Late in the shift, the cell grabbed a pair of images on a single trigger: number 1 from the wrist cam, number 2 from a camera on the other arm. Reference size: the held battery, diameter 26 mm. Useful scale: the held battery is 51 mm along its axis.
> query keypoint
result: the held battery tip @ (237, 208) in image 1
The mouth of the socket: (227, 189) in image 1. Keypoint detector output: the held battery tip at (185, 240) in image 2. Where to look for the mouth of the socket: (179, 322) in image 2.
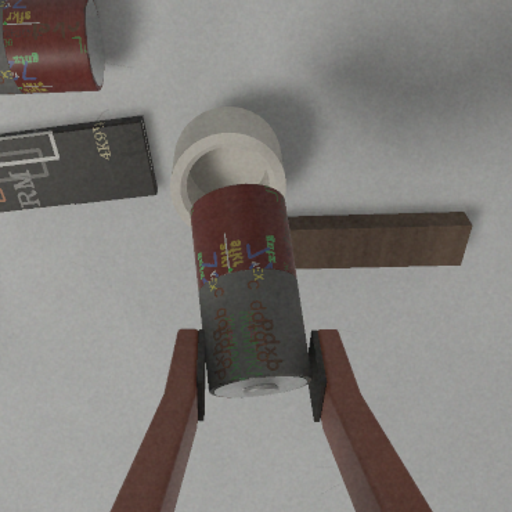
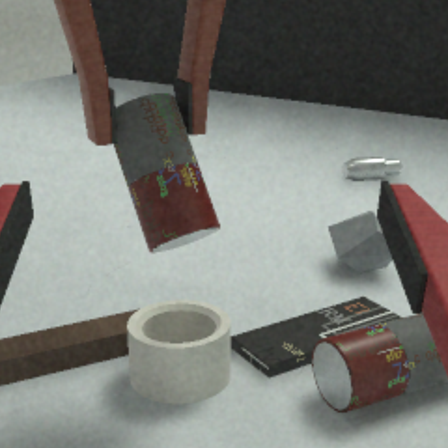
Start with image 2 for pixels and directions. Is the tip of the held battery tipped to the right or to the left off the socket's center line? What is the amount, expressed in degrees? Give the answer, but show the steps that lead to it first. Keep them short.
Tip at (185, 240)
50 mm back along its center line: (139, 108)
If it were straight, that would be at (181, 96)
The difference has a component of 43.8 px to the left
At about 2.94 px/mm, that's 43.8 / 2.94 = 14.9 mm
Its rear end leans asin(14.9 / 50) = 17° that way, so its tip points to the right
Answer: Right, 17 degrees

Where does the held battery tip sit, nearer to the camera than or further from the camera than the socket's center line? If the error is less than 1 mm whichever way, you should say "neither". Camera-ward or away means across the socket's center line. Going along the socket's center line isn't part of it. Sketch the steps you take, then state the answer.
Image 2: tip at (185, 240), socket at (179, 322)
Image 1: tip at (237, 208), socket at (227, 189)
Let g be the gap along the axis, d the offset away from image 2's camera, and s the offset to the right in image 2
s ≈ 3.1 mm
In image 2 it looks 27.7 mm out along the axis: 0.89 g + 0.46 d = 27.7
In image 1 it looks 4.9 mm out along the axis: 0.45 g + 0.82 d - 0.35 s = 4.9
Solving: g = 38.2 mm, d = -13.7 mm
Answer: Nearer

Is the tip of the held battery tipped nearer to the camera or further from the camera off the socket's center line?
Nearer
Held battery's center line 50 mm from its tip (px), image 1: (260, 387)
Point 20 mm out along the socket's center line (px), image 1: (228, 220)
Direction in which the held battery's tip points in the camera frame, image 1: [-0.10, -0.96, 0.26]
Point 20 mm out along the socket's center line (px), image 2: (177, 273)
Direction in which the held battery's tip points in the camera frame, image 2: [0.33, 0.93, -0.19]
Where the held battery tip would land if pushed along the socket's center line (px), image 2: (187, 339)
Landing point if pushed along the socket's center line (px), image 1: (234, 149)

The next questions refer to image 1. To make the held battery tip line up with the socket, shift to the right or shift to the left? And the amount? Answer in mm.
Left, 2.7 mm

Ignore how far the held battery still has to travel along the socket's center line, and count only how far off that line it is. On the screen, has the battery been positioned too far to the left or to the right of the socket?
It has been positioned too far to the right.
